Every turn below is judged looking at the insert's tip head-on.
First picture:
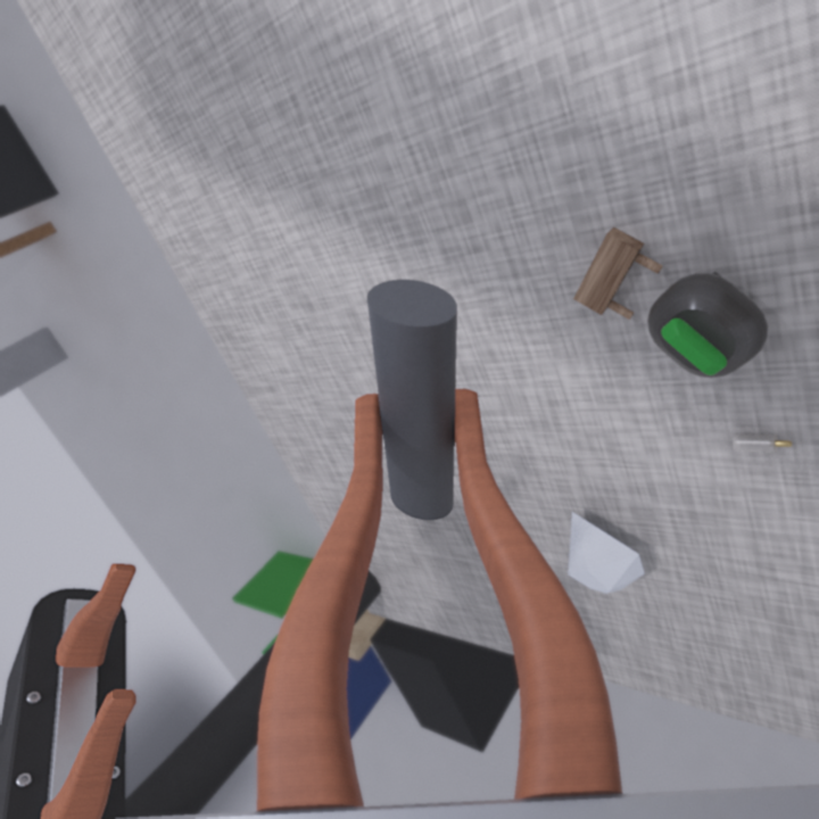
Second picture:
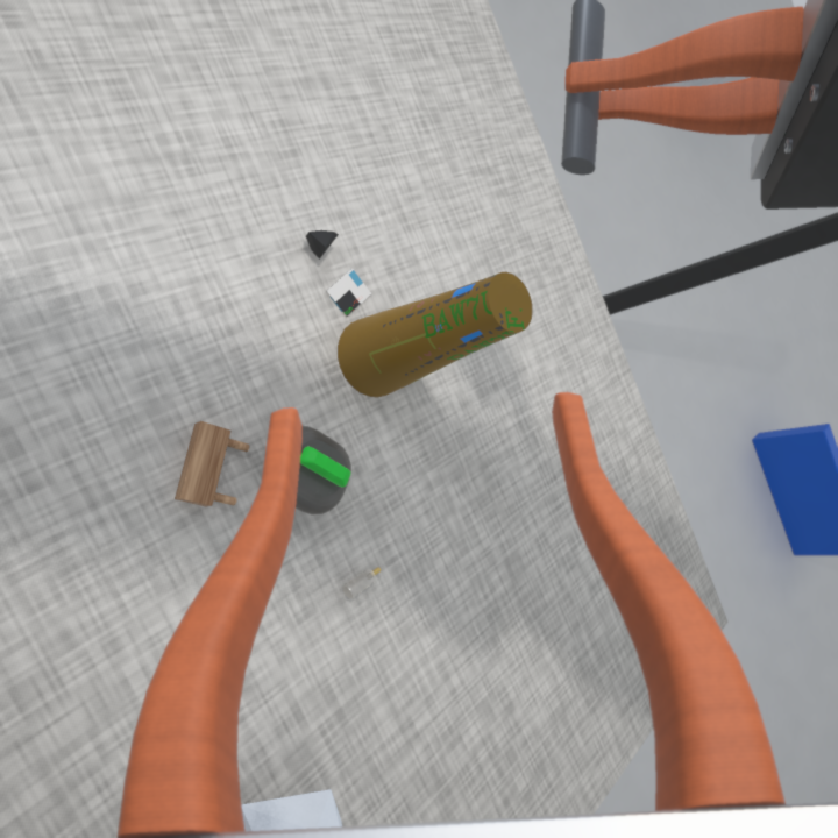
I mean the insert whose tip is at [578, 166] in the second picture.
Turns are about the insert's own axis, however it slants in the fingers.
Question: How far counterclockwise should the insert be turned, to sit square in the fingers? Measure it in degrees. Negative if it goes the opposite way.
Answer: -26
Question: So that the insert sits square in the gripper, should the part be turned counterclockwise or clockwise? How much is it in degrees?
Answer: 26° clockwise
